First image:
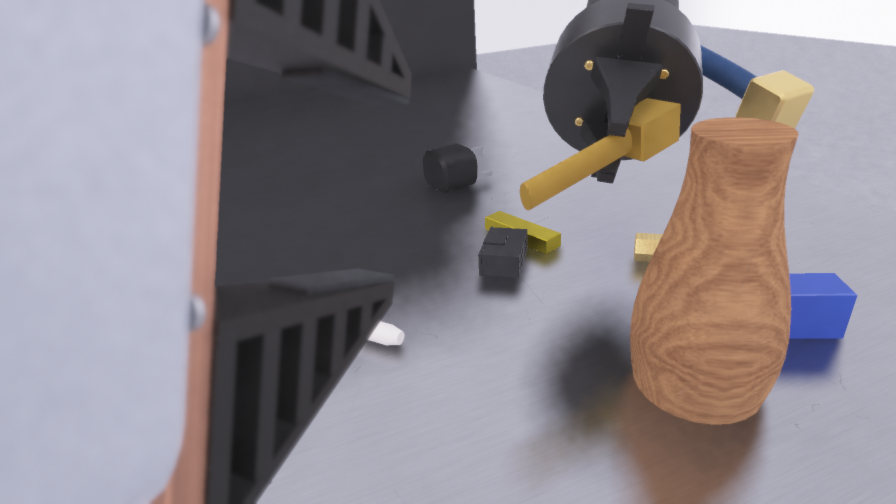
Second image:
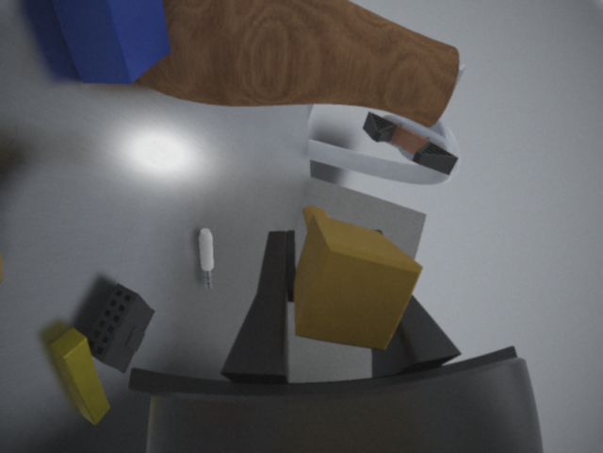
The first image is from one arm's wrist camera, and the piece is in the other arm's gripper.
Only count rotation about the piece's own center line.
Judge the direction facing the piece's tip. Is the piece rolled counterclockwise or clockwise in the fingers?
counterclockwise
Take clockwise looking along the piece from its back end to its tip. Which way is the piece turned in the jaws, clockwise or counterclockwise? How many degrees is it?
16 degrees clockwise
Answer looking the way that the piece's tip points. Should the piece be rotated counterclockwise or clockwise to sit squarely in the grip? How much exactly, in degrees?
16 degrees counterclockwise
